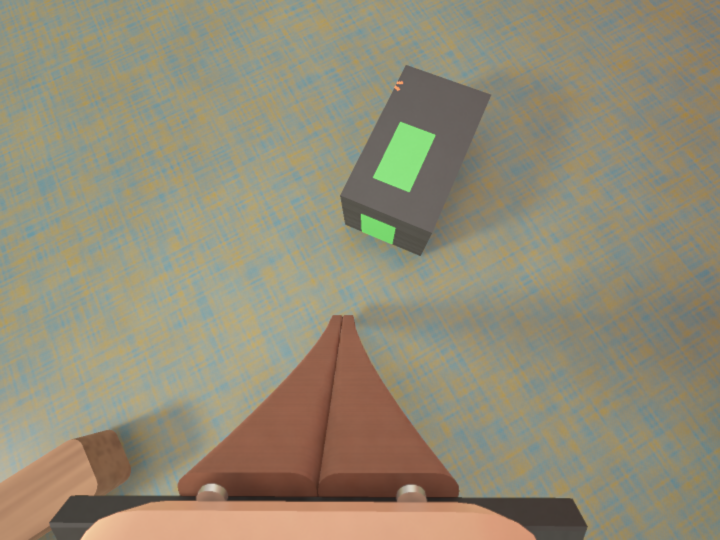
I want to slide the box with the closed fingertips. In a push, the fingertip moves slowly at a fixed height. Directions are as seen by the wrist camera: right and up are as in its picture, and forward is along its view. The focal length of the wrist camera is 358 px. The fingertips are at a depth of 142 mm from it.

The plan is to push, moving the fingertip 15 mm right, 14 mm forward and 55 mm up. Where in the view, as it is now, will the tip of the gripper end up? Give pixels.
(379, 189)

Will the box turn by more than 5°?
Yes
